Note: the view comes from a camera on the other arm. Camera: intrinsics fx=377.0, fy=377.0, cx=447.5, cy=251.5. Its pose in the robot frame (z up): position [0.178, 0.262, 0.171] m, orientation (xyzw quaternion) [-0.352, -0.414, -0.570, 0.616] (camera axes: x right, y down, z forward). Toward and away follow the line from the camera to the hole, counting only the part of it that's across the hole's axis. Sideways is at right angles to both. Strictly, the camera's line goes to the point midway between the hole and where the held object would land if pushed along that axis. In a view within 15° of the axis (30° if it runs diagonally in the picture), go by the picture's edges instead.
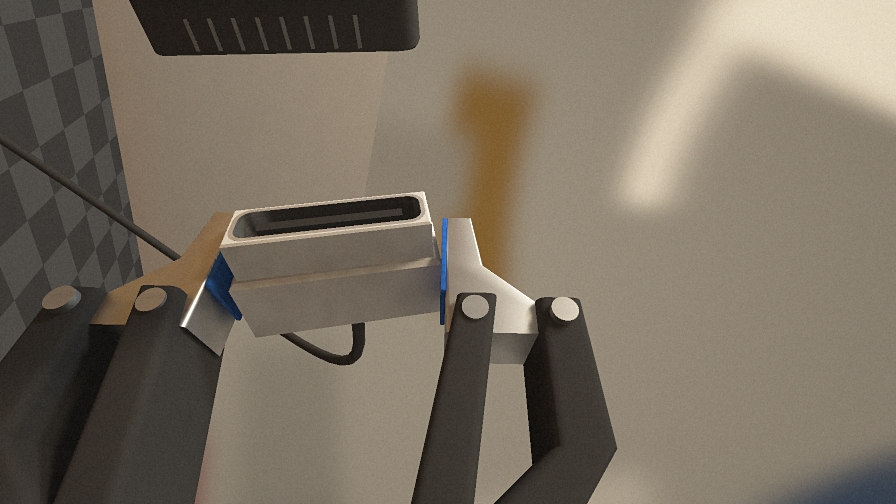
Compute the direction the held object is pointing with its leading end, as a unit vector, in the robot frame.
[0.67, 0.67, 0.33]

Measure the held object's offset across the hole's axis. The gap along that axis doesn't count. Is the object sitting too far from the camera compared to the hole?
No

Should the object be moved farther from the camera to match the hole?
Yes

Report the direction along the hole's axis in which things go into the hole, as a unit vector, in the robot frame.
[0.67, 0.67, 0.31]

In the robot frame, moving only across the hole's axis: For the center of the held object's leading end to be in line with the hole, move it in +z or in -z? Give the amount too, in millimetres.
1 mm -z

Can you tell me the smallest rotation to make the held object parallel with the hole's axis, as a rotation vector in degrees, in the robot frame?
[-1, 1, 0]

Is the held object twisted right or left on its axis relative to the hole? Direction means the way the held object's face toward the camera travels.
left

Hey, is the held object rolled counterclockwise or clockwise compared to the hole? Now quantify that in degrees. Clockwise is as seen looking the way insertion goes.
12° clockwise

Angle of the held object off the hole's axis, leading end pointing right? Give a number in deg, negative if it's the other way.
+1

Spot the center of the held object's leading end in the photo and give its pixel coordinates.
x=290, y=46

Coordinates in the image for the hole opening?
x=330, y=215

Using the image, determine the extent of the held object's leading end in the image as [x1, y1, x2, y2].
[156, 36, 418, 56]

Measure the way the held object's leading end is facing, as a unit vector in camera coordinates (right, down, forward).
[0.03, 0.74, 0.67]

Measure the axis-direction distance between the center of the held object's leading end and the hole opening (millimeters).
30

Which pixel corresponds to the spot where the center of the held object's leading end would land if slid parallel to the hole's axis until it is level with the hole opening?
x=337, y=225
